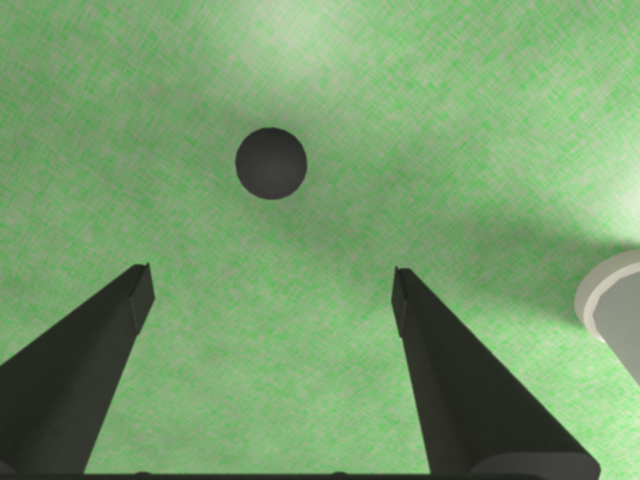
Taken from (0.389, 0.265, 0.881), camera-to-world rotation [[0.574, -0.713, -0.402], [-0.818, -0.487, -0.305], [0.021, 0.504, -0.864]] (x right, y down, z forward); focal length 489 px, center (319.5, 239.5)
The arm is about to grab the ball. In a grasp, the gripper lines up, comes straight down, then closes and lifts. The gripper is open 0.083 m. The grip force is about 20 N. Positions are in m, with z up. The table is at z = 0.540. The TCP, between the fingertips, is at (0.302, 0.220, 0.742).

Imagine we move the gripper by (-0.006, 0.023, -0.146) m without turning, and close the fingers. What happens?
The fingers miss it, and close on air.

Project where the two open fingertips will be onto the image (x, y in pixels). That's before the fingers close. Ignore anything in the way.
(179, 127) and (319, 130)

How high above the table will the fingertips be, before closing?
0.056 m

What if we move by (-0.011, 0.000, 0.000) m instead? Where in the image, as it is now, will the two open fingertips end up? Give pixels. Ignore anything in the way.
(138, 302) and (373, 304)

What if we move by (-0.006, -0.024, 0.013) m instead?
(200, 348) and (442, 350)

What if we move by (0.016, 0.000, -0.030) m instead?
(193, 206) and (407, 210)

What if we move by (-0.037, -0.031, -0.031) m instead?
(199, 329) and (384, 331)
